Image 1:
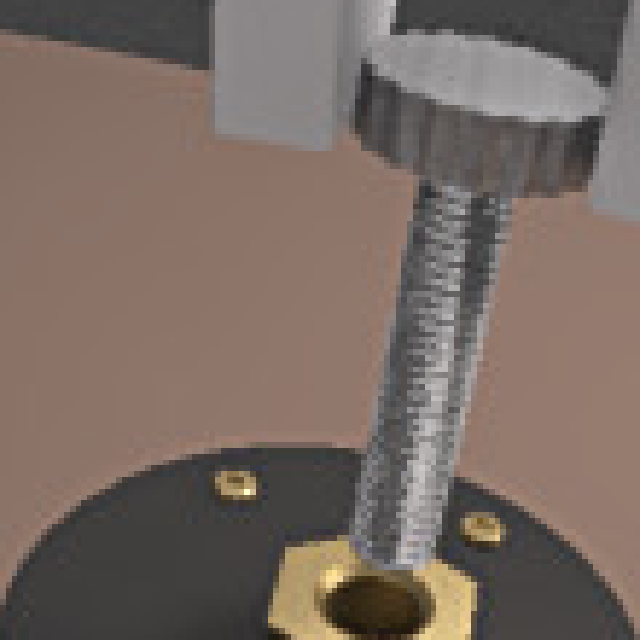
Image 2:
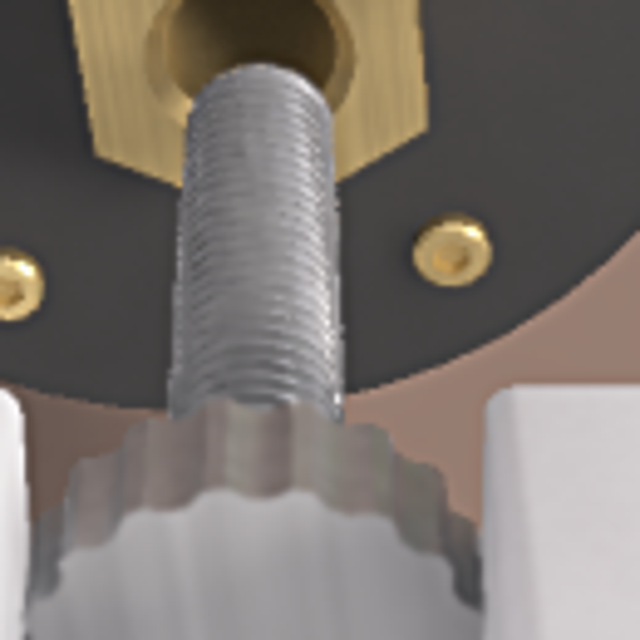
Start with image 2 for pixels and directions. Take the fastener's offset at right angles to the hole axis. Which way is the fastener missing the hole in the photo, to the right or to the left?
It's missing it to the right.
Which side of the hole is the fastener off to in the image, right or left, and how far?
Right, 0.6 mm
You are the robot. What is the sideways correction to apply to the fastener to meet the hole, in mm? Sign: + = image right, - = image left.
-0.6 mm
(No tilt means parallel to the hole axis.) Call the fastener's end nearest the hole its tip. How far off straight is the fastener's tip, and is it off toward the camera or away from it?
4°, away from the camera
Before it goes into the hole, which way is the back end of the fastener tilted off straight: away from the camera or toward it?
The back end is tilted 4° toward the camera.
